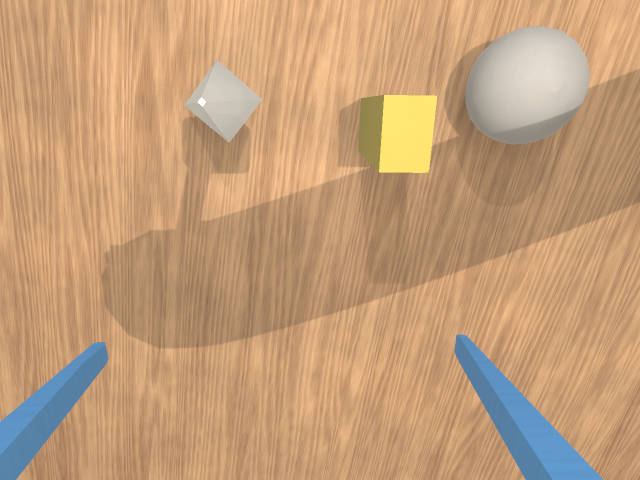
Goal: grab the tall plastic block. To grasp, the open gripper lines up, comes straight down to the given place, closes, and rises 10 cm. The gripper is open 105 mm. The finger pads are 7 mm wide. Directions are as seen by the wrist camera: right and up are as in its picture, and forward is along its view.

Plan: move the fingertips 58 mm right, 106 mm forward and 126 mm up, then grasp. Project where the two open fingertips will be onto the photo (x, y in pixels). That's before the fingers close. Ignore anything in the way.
(309, 77) and (491, 75)

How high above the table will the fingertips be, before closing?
75 mm

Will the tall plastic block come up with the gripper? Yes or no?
No

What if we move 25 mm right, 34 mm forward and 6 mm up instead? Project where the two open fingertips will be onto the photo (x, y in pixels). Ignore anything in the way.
(219, 308) and (488, 303)

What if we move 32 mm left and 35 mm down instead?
(1, 467) and (351, 458)
